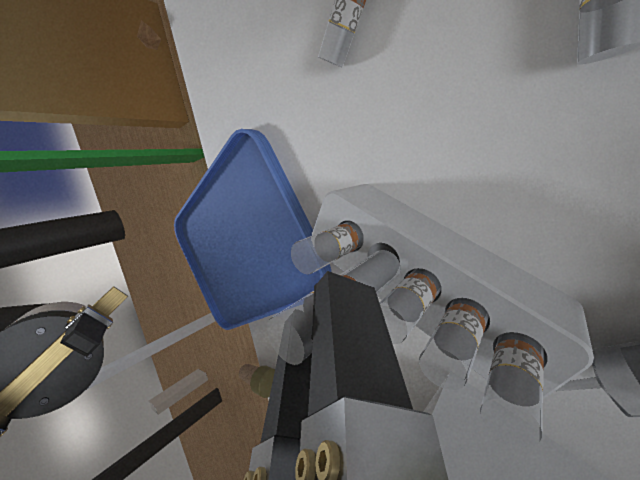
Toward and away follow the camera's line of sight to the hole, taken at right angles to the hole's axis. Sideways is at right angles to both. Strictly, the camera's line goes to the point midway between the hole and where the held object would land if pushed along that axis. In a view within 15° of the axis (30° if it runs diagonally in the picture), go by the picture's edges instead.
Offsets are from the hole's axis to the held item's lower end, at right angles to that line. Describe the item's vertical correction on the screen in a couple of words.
Move it up

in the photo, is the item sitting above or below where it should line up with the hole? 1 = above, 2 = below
2

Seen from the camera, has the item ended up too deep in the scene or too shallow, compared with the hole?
Too shallow
